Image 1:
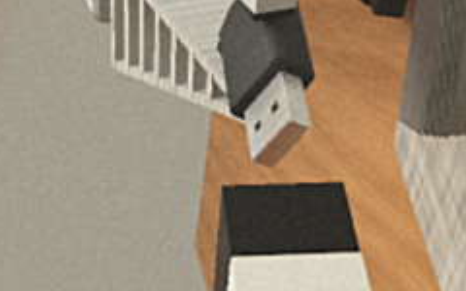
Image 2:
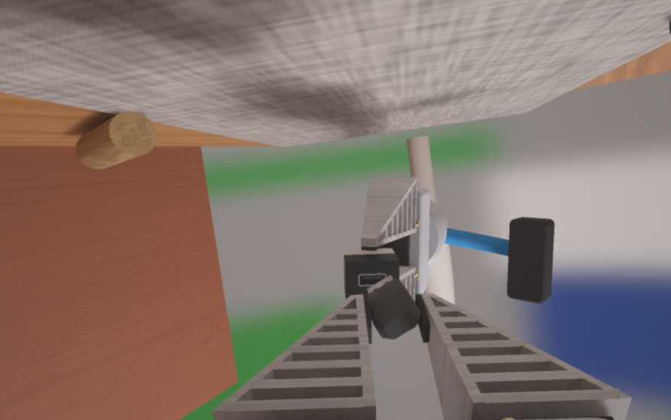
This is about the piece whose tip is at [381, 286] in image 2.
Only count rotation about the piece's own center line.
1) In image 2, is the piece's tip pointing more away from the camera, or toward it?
away

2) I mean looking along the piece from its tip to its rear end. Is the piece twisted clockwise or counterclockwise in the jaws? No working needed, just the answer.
clockwise
